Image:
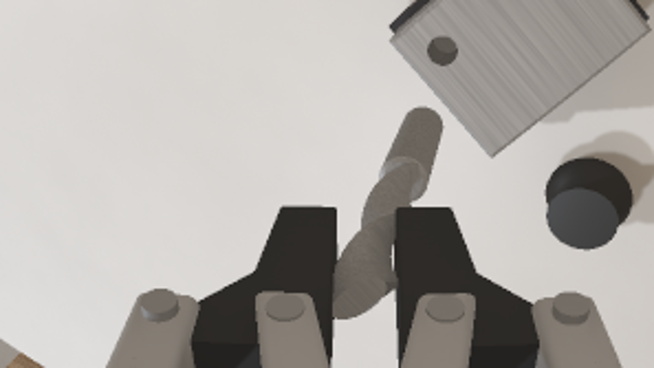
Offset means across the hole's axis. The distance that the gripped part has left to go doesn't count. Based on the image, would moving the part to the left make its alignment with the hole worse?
No
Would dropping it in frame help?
No
